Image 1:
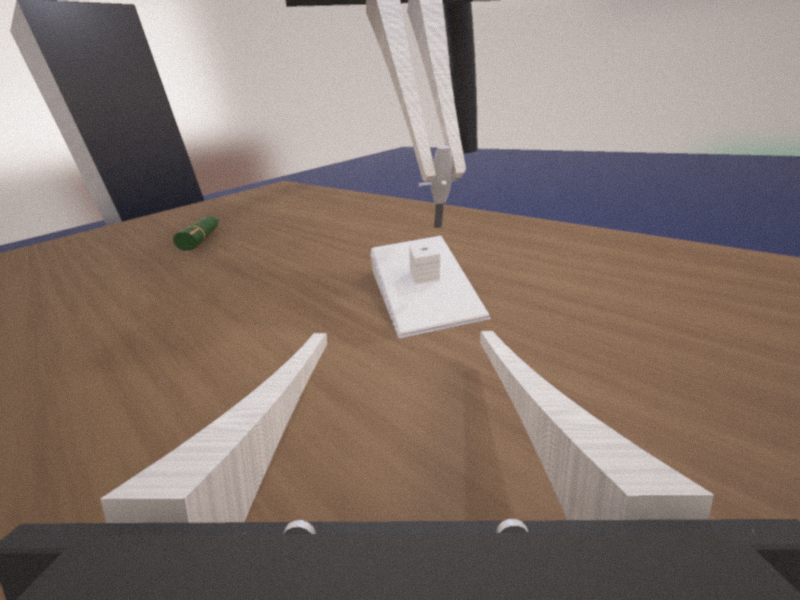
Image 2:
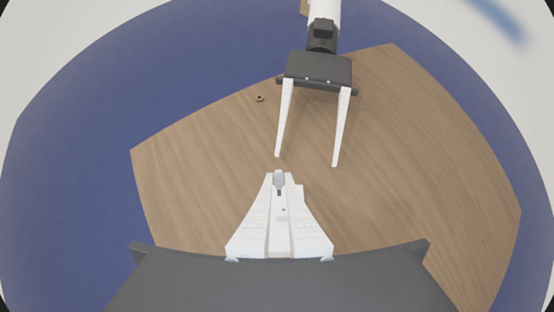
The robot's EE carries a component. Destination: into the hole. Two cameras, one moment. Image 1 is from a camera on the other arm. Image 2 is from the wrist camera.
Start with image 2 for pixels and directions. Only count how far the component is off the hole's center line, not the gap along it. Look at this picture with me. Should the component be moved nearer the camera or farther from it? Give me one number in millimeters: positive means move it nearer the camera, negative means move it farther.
+7.9 mm

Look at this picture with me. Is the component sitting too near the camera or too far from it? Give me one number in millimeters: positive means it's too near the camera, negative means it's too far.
-7.9 mm

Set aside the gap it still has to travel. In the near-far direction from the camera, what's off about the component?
It's too far from the camera.

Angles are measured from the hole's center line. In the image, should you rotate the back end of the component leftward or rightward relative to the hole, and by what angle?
Rightward, 3°

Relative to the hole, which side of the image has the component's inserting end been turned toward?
Right

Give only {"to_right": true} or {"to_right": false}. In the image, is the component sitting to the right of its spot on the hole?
{"to_right": false}

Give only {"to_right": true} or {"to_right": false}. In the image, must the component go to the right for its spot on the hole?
{"to_right": true}

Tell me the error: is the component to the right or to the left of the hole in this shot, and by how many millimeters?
To the left, 7.0 millimeters
